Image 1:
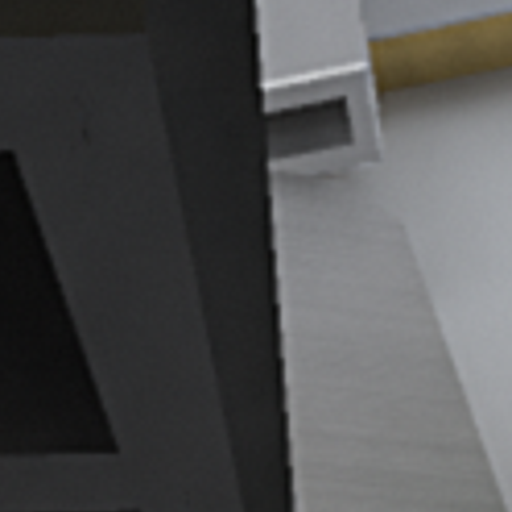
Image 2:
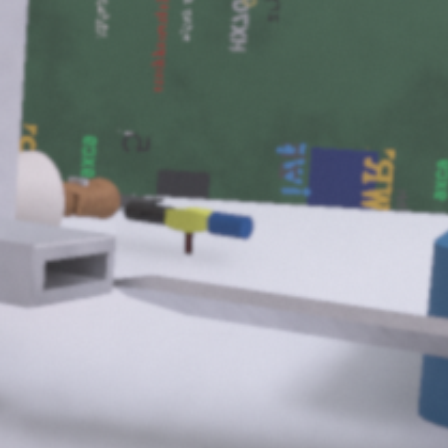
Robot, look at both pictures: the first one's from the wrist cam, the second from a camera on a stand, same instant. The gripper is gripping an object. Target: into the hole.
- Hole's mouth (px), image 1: (260, 138)
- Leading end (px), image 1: (306, 181)
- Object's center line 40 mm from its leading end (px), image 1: (376, 426)
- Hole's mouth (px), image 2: (76, 270)
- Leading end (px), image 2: (120, 287)
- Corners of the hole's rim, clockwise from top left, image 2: (44, 260), (108, 251), (106, 280), (42, 290)
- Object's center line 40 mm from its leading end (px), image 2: (379, 328)
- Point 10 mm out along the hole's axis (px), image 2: (133, 280)
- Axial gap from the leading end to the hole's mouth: 5.6 mm
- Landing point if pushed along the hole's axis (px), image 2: (89, 282)
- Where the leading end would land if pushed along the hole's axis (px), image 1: (304, 153)

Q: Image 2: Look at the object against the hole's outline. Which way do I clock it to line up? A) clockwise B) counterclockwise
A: B

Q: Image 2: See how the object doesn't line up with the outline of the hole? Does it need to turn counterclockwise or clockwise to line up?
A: counterclockwise

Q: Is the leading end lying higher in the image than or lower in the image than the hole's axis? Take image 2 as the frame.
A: Lower

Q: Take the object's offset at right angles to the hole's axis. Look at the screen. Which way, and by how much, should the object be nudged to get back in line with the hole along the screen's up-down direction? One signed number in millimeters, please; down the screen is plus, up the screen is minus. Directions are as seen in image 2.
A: -1.4 mm

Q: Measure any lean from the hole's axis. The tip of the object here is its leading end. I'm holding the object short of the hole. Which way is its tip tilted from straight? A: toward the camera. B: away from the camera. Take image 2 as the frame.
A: A

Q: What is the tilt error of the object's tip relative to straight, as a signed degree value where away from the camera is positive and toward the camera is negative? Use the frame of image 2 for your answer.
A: -5°

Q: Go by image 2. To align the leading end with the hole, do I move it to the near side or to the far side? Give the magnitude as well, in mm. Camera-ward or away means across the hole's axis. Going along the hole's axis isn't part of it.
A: Near side, 3.9 mm

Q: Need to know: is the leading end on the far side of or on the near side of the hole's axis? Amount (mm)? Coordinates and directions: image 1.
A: Far side, 1.5 mm

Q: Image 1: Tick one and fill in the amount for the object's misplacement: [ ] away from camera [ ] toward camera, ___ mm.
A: Away from camera, 1.5 mm
